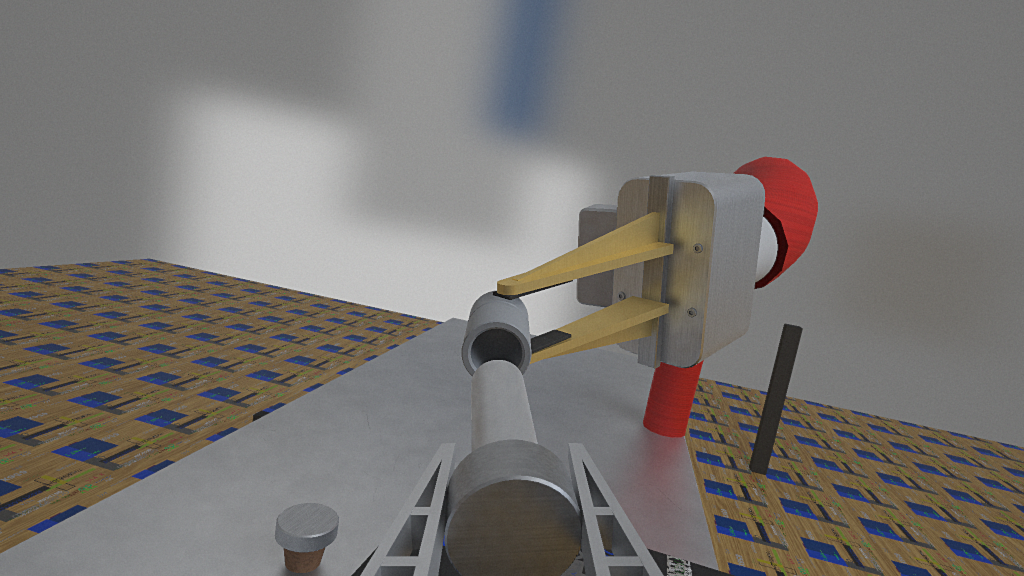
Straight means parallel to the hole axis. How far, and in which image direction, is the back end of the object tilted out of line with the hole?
4° to the right

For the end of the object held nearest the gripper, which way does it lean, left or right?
right

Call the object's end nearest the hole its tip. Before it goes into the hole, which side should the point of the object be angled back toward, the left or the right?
It should be angled back toward the right.

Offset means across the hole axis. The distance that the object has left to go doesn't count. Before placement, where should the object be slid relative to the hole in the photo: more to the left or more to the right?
It should be slid more to the left.
